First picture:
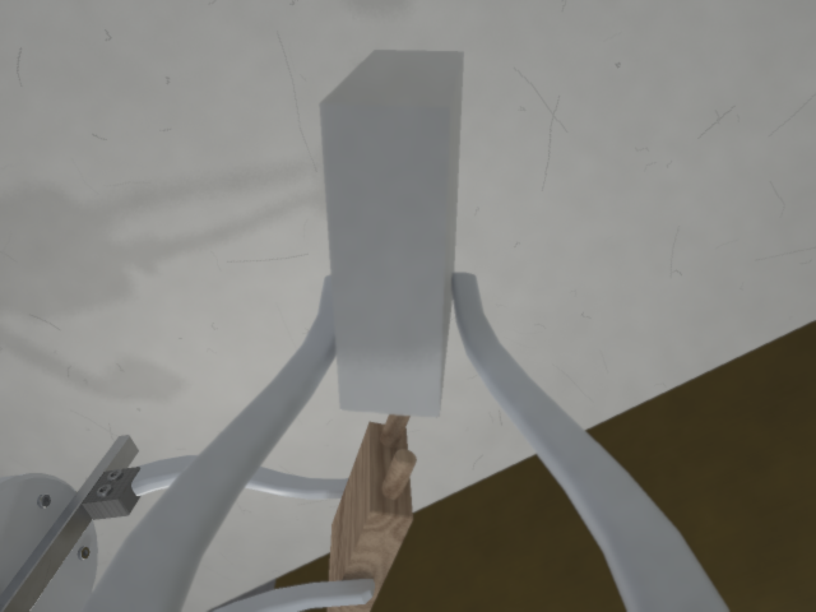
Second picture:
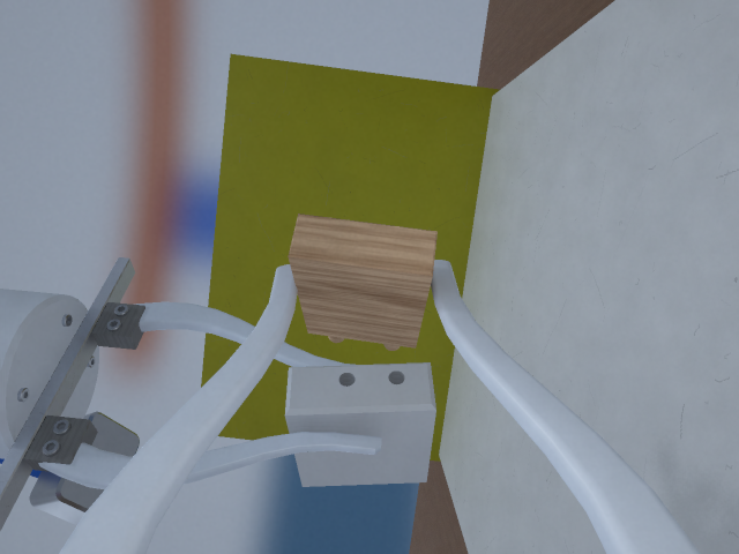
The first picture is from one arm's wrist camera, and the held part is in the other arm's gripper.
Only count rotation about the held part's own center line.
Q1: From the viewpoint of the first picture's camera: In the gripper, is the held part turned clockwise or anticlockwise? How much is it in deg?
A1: Anticlockwise, 10°
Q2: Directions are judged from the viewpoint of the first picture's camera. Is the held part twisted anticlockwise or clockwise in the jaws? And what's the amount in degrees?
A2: Anticlockwise, 10°
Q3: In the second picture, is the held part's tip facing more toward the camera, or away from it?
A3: Away
